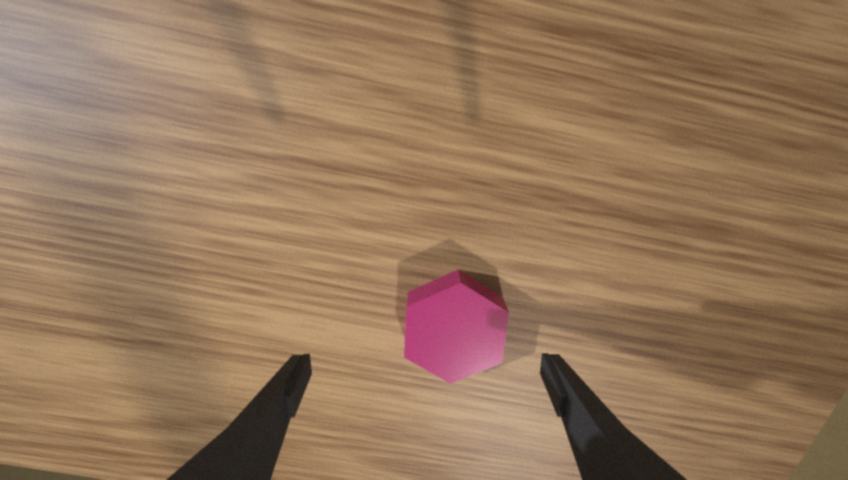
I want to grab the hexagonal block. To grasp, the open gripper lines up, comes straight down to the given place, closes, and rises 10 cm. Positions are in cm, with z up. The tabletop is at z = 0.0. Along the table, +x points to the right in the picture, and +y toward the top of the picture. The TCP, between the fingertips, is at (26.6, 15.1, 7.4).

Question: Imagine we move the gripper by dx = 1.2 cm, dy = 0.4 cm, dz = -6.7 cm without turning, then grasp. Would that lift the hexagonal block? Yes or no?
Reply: No

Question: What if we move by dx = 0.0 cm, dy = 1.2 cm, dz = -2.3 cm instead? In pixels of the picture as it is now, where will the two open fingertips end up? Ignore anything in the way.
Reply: (323, 299) and (526, 299)

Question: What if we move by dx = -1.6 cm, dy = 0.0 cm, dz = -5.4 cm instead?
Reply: (307, 293) and (476, 292)

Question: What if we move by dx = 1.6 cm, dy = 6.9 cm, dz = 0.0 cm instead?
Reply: (344, 164) and (615, 163)

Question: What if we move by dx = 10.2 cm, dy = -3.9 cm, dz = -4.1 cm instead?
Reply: (558, 381) and (728, 381)
